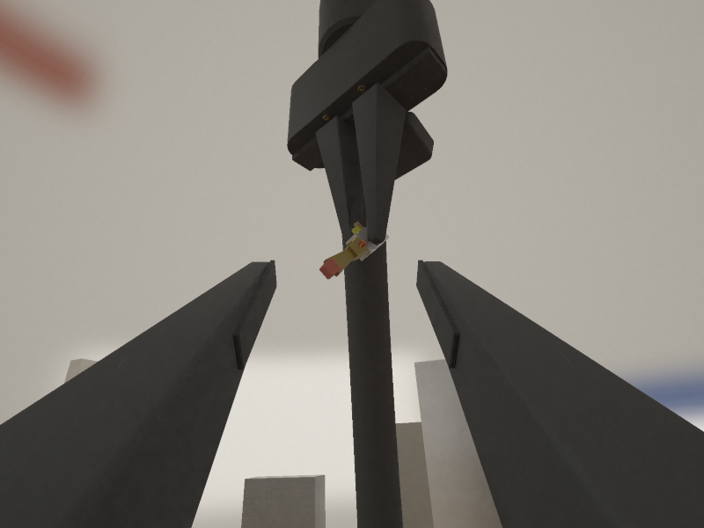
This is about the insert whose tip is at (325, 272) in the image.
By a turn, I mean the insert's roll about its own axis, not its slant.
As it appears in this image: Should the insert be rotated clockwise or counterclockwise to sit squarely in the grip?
clockwise
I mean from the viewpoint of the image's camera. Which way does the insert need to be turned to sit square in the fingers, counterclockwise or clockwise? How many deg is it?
clockwise, 15°
